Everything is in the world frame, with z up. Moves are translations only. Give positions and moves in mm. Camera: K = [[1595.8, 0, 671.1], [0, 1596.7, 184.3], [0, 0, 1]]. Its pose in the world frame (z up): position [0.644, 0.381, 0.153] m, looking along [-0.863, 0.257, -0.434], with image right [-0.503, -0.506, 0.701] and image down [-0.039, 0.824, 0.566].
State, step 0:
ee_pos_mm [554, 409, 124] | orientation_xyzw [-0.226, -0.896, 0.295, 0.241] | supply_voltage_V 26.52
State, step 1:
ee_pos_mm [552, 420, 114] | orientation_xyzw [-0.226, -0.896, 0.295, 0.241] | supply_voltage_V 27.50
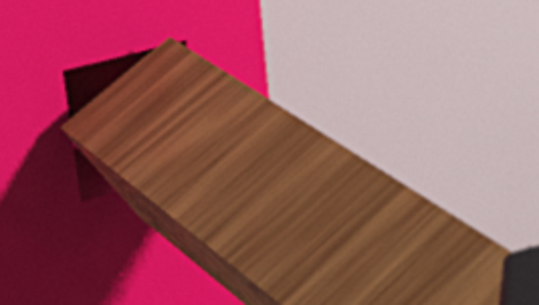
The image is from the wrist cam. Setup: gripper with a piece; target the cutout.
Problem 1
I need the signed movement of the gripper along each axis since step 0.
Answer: [-2, 11, -10]
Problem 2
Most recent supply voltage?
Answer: 27.50 V
